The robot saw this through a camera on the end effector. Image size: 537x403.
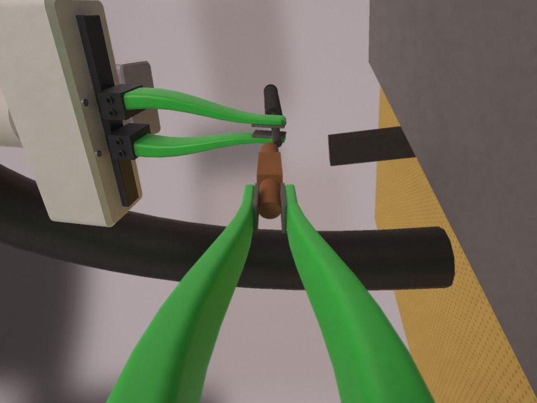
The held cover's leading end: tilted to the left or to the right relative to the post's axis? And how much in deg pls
1 degree right
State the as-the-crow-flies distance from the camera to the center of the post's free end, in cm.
19.8 cm
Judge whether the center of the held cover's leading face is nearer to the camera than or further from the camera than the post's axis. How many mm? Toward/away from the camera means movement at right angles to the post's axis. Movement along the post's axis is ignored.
3.6 mm further
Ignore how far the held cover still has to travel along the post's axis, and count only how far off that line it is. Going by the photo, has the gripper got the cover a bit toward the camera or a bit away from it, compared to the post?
A bit away from the camera, 3.6 mm.
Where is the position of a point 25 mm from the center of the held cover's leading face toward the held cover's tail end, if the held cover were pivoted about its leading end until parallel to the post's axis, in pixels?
[270, 168]
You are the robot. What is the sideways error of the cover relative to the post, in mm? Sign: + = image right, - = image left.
-4.9 mm
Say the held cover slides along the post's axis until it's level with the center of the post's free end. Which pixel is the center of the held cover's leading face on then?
[269, 150]
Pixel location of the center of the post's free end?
[277, 143]
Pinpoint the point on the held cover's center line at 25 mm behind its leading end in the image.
[269, 164]
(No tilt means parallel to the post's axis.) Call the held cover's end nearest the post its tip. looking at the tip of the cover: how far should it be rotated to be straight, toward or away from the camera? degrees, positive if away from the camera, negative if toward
-5°
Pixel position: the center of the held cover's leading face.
[269, 150]
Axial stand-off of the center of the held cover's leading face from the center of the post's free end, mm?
0.6 mm
